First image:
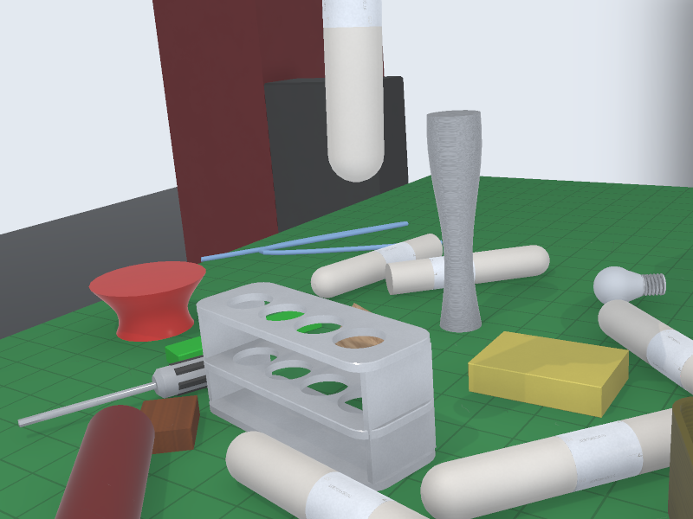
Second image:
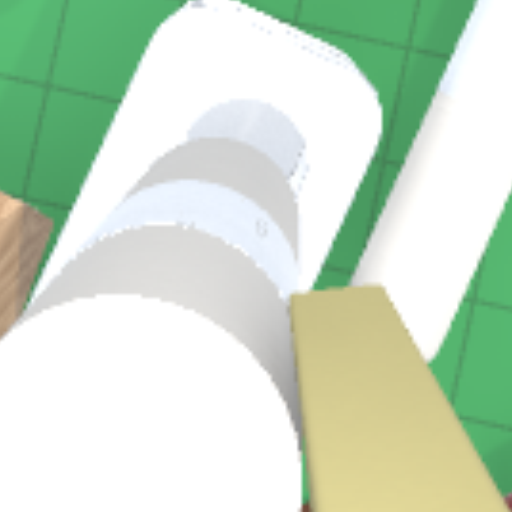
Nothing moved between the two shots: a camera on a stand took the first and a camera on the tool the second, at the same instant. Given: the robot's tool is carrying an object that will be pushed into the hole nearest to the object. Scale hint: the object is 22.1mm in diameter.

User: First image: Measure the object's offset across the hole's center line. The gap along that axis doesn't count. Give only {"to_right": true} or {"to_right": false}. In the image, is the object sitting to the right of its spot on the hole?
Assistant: {"to_right": true}
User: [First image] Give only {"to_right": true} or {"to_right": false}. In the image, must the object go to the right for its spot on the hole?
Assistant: {"to_right": false}
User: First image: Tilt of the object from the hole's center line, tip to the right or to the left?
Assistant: left
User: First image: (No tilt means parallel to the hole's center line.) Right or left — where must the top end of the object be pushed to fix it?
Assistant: It must be pushed to the left.
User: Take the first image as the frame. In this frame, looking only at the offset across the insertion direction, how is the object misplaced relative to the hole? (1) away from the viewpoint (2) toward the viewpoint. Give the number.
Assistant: 1
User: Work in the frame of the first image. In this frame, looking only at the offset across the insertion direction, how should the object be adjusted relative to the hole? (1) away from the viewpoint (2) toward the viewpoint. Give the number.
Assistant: 2
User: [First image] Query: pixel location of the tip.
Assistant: [356, 181]
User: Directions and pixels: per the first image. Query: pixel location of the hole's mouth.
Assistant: [359, 337]
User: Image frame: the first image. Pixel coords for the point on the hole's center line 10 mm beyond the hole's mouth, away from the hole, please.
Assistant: [357, 315]
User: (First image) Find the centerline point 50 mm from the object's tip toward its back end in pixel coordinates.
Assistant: [353, 50]
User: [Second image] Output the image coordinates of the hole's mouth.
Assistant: [244, 161]
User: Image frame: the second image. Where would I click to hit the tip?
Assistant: [218, 210]
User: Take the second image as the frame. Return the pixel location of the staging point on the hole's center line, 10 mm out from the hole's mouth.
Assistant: [243, 169]
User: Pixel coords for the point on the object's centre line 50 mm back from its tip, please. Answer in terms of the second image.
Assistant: [194, 277]
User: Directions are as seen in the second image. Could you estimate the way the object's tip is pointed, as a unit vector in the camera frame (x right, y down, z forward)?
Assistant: [0.06, 0.07, 1.00]
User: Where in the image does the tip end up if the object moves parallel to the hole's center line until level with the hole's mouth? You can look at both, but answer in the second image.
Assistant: [229, 146]
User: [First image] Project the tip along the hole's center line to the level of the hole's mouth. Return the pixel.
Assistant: [367, 336]
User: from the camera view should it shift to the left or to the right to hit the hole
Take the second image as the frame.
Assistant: to the right
